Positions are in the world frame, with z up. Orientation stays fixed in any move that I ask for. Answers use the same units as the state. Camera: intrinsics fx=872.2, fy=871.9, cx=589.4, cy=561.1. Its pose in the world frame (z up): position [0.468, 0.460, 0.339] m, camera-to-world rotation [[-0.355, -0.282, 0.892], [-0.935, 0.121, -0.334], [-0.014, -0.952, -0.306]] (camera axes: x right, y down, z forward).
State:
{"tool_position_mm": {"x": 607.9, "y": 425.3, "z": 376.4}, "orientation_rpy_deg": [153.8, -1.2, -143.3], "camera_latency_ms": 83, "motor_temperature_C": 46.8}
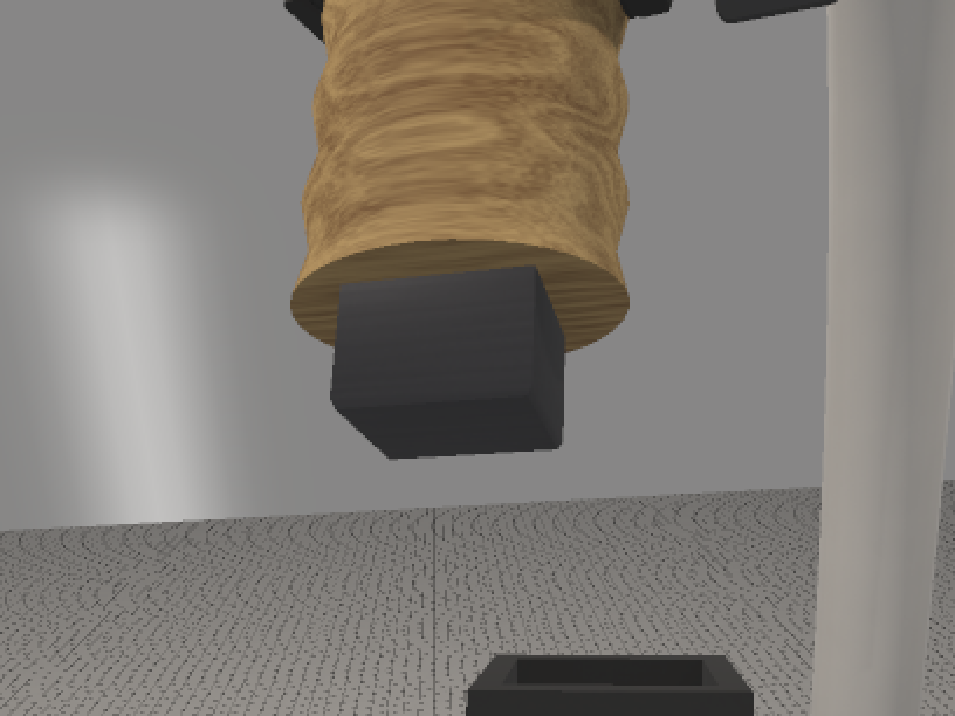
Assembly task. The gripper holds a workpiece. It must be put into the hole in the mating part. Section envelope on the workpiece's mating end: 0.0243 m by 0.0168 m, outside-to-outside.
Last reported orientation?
[153.8, -1.2, -143.3]
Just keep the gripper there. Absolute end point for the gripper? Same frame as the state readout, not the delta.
{"x": 607.9, "y": 425.3, "z": 376.4}
